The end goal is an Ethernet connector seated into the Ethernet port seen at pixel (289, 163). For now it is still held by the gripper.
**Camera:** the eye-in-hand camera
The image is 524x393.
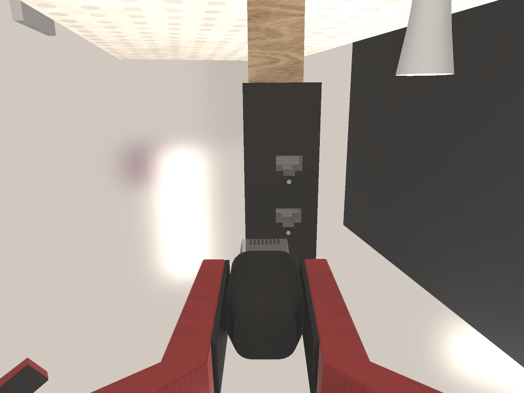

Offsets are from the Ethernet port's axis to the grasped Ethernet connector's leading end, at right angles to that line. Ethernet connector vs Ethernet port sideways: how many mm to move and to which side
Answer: 11 mm, right

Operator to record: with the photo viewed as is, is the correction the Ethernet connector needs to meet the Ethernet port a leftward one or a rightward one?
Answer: Rightward

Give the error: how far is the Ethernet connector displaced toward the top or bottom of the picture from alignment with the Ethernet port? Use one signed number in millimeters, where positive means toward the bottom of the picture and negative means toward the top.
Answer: +9 mm

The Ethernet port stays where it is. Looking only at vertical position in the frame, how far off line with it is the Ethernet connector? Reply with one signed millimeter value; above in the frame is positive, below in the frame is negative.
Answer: -9 mm

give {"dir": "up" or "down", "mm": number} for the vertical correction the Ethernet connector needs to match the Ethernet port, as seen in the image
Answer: {"dir": "up", "mm": 9}
